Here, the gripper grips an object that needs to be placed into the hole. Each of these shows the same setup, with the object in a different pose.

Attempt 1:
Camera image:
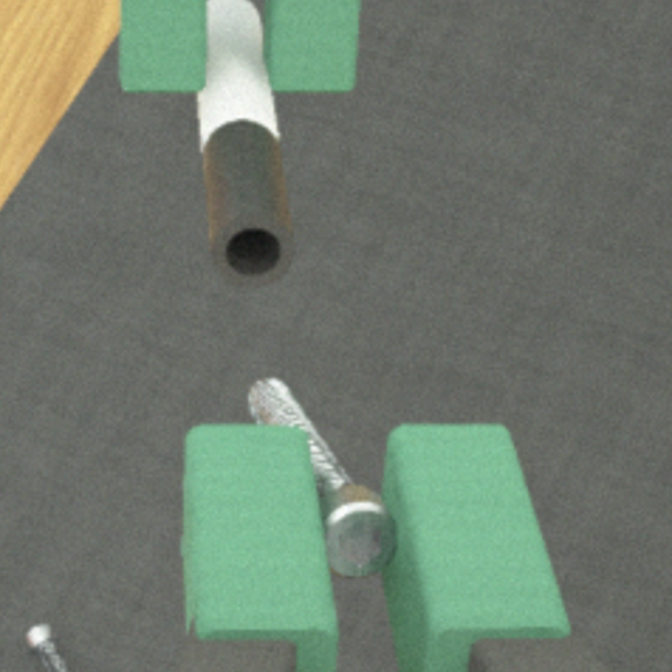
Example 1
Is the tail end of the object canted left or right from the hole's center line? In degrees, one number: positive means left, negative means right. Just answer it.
-10

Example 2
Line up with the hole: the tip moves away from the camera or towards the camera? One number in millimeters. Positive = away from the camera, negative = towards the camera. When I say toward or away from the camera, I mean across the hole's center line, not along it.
-1.8

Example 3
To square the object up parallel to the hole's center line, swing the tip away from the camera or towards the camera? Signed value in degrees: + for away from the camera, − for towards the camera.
-15

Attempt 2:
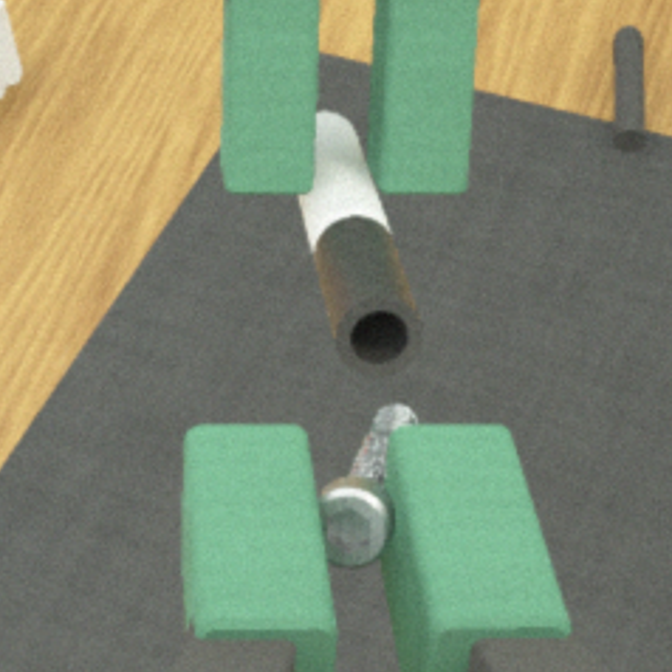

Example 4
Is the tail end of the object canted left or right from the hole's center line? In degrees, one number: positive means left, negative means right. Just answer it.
10

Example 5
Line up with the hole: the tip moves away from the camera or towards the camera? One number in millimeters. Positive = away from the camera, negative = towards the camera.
-3.8

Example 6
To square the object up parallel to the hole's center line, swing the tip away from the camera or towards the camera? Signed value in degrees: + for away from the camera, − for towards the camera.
-17

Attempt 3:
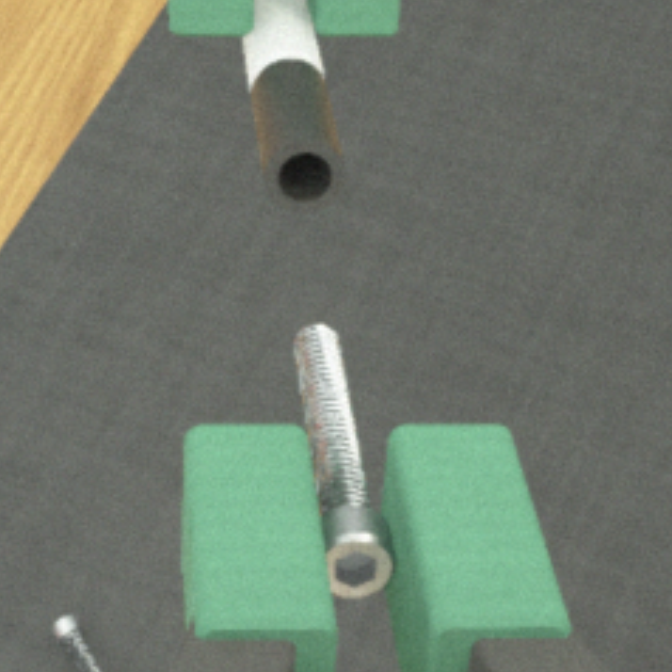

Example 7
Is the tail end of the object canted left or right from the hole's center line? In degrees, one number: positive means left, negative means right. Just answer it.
0

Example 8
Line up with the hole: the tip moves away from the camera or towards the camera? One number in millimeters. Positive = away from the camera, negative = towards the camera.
-1.0

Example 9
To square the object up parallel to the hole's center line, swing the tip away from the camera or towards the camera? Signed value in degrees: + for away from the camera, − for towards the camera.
0

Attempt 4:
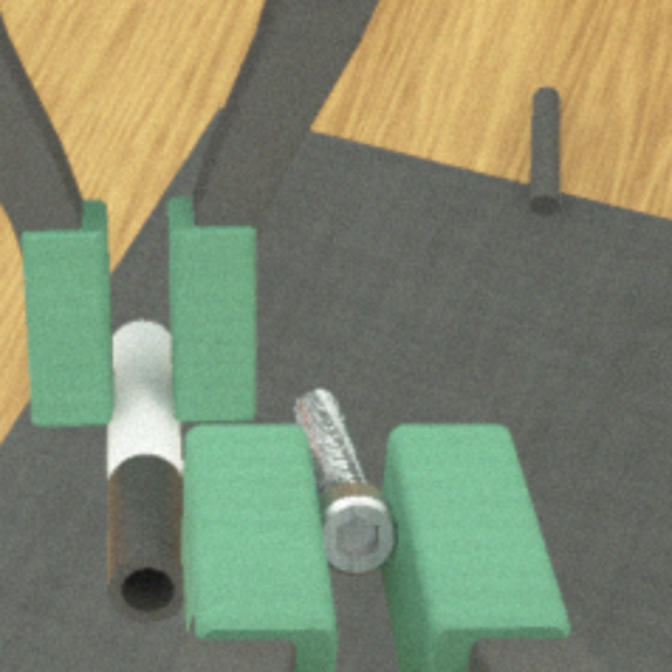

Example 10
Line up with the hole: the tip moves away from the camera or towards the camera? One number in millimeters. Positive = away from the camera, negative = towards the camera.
25.8

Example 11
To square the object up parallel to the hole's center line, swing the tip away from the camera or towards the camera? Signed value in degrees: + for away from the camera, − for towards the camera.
-12

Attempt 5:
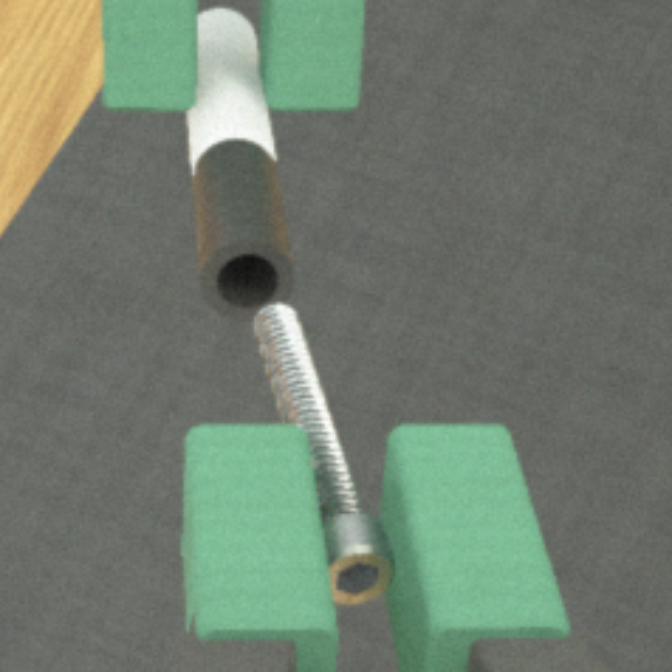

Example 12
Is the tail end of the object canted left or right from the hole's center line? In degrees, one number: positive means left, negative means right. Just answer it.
-6

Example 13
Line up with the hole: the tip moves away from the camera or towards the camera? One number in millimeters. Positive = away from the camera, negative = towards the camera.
-1.7

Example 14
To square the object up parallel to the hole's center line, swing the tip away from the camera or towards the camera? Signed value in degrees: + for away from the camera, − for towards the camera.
7

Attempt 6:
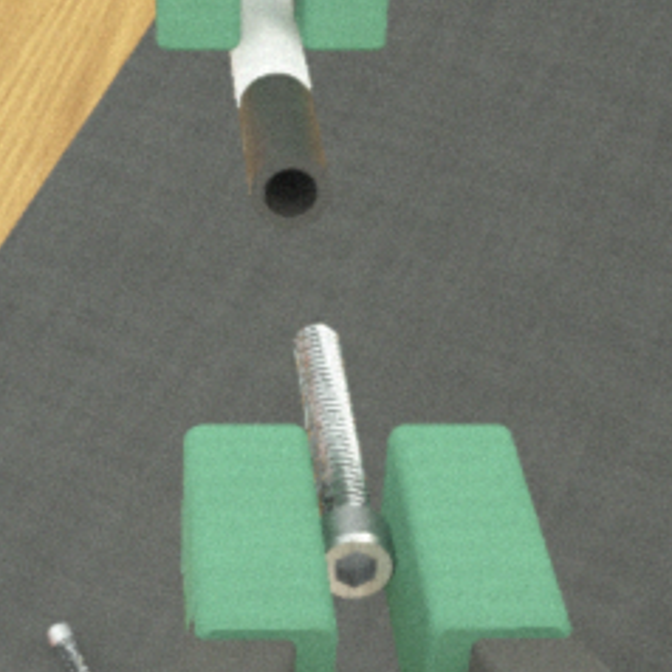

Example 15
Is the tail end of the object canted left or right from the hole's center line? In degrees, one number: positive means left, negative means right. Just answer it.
0

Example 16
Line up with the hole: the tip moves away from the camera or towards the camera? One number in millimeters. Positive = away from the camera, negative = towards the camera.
0.0

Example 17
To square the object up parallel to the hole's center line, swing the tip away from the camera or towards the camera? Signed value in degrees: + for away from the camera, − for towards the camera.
0

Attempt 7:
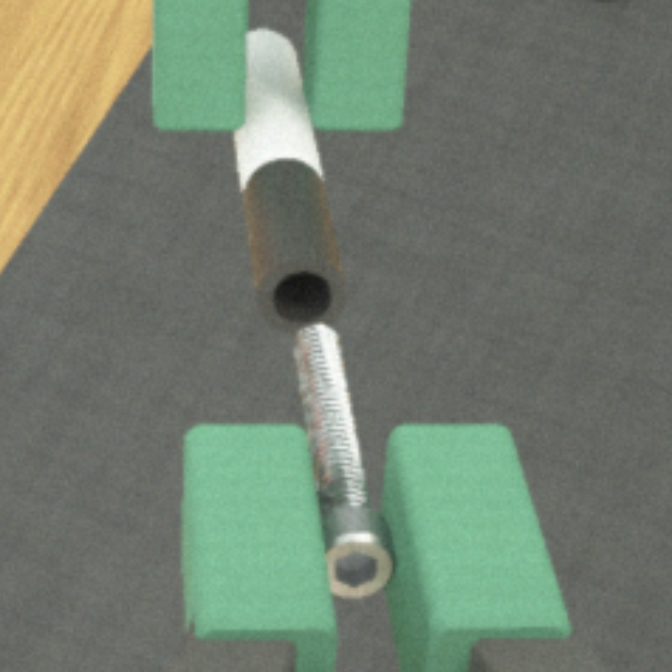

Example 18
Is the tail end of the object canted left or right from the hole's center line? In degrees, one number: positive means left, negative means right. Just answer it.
0

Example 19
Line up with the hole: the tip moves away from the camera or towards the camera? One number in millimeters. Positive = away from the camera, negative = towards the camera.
0.2

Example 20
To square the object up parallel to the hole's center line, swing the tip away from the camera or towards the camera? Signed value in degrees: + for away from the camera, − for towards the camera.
0

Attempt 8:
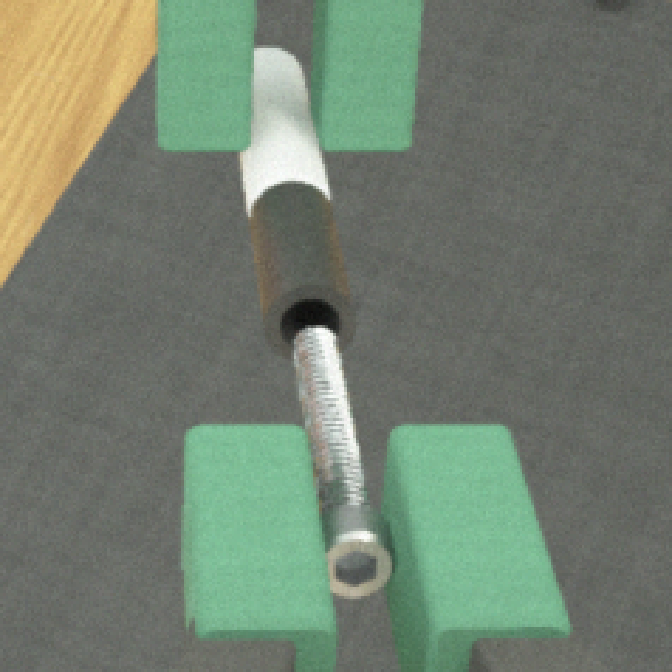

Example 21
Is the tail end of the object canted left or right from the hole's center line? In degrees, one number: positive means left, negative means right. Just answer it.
0

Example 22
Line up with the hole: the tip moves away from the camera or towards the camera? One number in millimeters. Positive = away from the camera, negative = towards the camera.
0.1

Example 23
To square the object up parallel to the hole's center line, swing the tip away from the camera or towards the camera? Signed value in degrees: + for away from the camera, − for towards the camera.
0
